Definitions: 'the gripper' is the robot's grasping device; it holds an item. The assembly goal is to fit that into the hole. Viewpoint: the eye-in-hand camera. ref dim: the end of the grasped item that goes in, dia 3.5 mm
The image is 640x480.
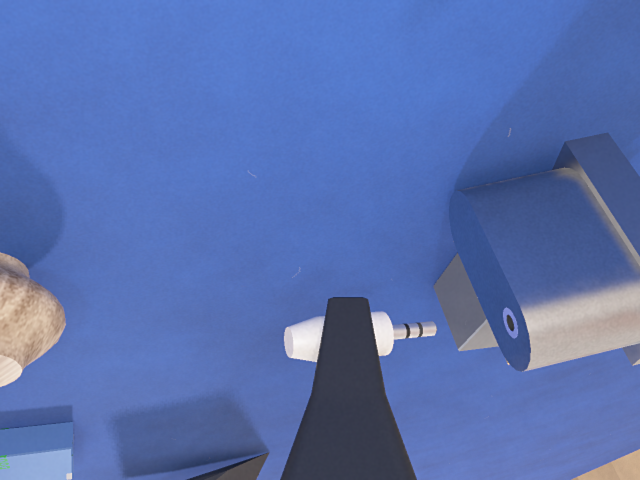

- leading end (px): [434, 328]
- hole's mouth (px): [510, 322]
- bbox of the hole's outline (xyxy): [506, 314, 514, 331]
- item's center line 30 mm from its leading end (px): [320, 339]
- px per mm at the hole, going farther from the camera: 1.5
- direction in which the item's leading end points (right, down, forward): [0.93, -0.03, 0.36]
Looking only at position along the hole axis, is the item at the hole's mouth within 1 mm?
no
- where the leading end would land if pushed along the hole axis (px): [507, 310]
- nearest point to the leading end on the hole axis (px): [436, 340]
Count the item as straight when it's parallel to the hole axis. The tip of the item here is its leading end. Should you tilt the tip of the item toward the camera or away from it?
toward
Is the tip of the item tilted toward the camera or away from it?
away
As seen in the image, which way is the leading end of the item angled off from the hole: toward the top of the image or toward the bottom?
bottom
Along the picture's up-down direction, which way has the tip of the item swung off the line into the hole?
Downward
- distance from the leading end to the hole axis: 3.0 mm
